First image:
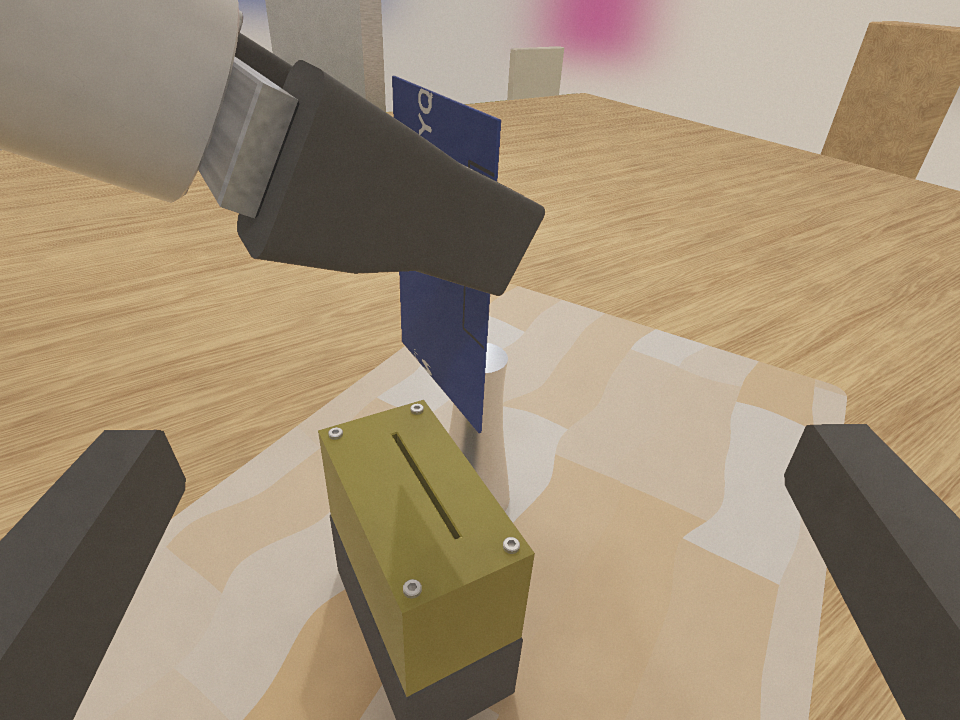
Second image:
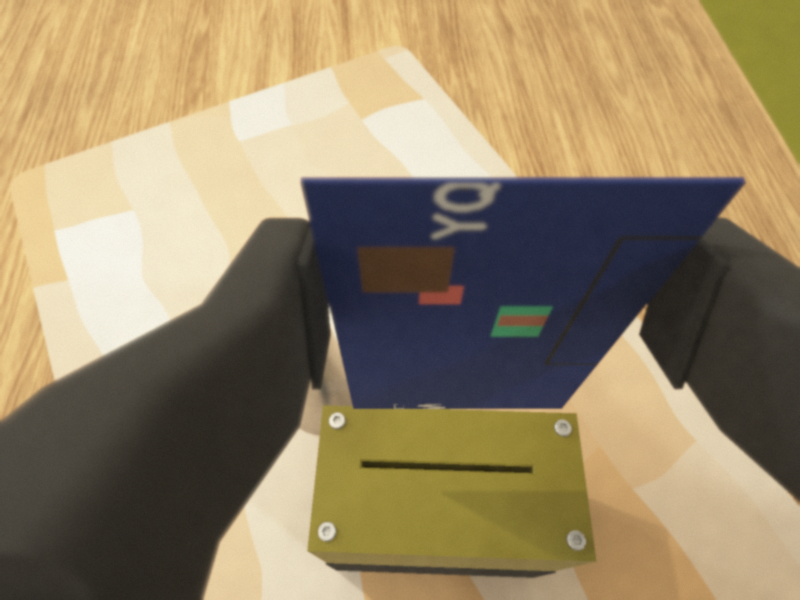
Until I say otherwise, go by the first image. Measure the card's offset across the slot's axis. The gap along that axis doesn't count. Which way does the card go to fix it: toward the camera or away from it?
Toward the camera, 2.8 mm.
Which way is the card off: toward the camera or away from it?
Away from the camera, 2.8 mm.
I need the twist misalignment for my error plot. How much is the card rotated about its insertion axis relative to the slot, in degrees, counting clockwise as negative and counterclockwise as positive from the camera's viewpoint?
2°
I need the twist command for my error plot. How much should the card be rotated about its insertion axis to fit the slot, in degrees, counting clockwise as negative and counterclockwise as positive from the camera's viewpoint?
-2°
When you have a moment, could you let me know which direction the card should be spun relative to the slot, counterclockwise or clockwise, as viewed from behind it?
Clockwise
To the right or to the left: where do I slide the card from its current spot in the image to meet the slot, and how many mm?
To the left, 5.1 mm
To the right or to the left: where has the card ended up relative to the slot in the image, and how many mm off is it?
To the right, 5.1 mm
